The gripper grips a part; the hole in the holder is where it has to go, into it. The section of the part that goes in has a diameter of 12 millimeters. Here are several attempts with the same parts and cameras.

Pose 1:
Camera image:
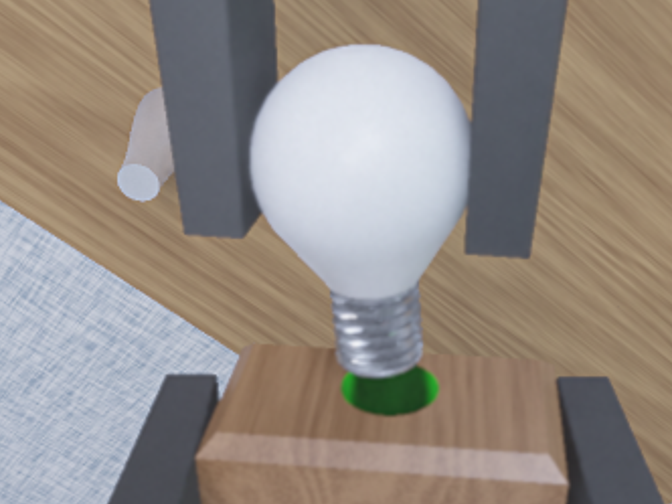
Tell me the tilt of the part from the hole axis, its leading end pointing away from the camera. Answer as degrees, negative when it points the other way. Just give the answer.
-1

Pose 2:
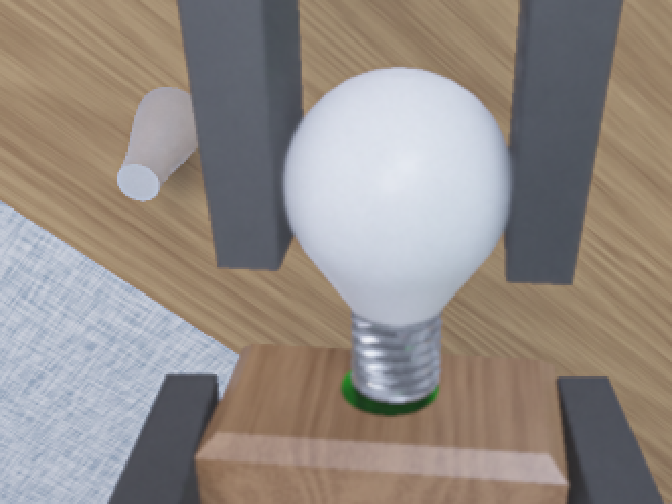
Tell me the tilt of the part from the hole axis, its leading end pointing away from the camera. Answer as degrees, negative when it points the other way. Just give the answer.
0

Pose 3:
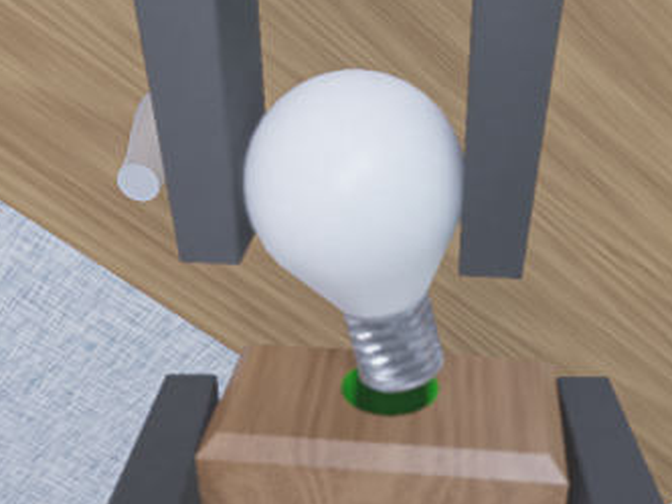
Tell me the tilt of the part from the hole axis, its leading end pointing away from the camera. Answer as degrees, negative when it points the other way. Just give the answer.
0

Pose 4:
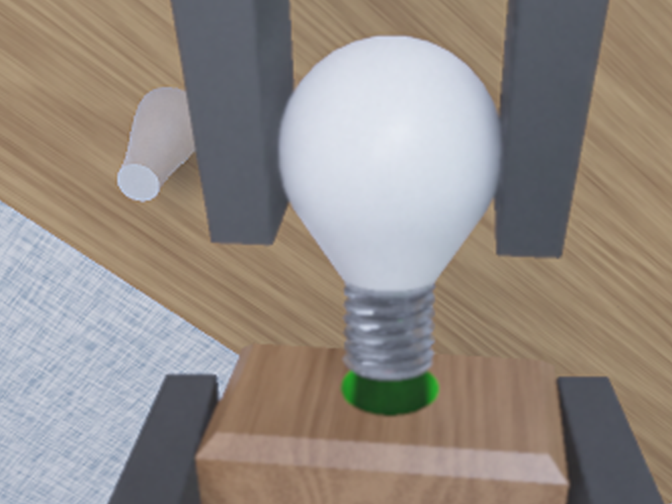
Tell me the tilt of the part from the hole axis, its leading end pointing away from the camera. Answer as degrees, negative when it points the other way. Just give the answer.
-10

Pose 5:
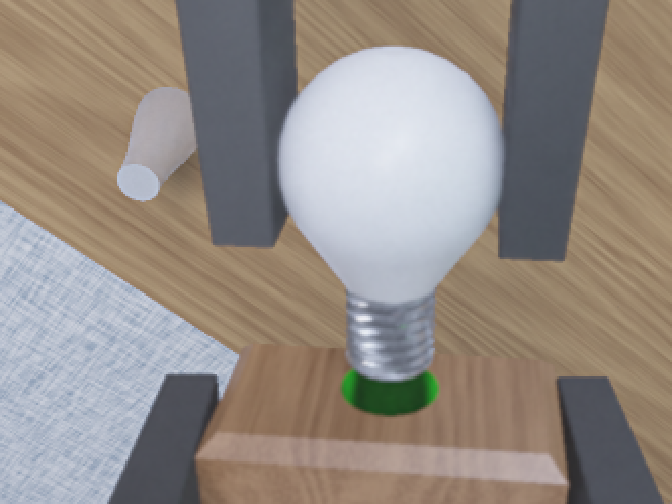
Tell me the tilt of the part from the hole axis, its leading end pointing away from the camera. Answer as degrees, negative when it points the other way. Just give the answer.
0

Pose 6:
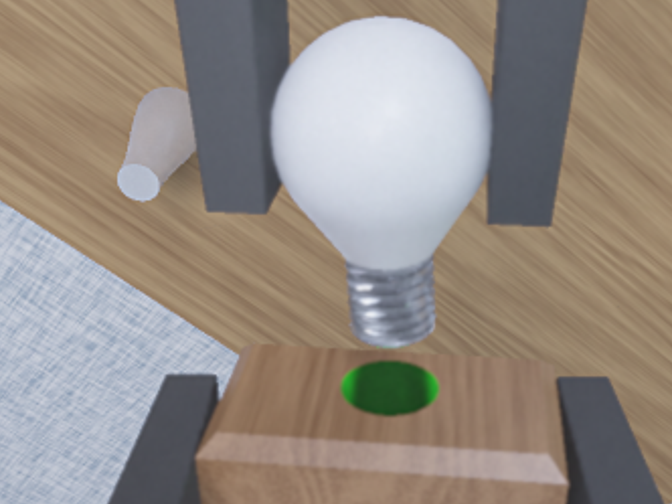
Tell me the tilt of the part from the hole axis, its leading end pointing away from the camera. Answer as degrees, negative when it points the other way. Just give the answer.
0

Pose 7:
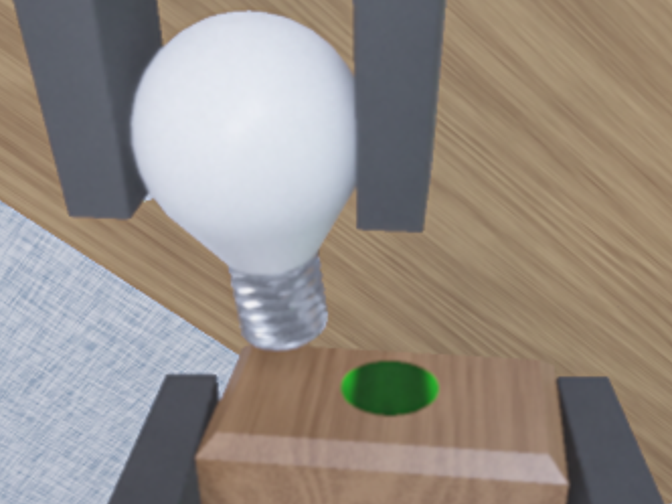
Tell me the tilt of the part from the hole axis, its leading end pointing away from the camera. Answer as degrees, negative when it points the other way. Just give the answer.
5
